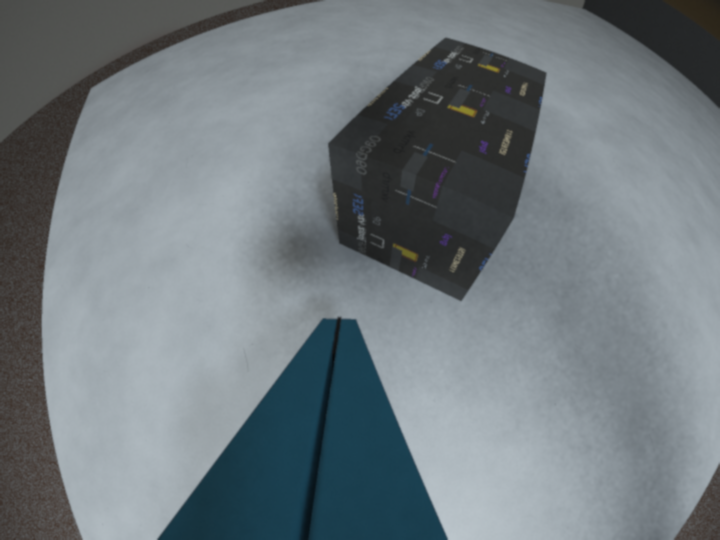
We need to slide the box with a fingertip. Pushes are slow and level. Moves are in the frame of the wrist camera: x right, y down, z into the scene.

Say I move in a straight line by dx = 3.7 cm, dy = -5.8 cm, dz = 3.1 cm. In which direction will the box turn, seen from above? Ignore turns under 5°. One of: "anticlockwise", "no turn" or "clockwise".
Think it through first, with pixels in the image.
The push goes from (340, 334) to (418, 206).
In the image, it goes mostly up.
The center of mass is at (457, 143). Projected to the push's height, it's at (460, 133).
The push's line passes through the center of mass.
Pushing up, through the center of mass, slides it with almost no turn.
Answer: no turn

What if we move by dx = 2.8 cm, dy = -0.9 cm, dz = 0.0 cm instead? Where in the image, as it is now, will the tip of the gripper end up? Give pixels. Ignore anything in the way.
(411, 313)

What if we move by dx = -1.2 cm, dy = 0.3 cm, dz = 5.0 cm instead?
(324, 322)
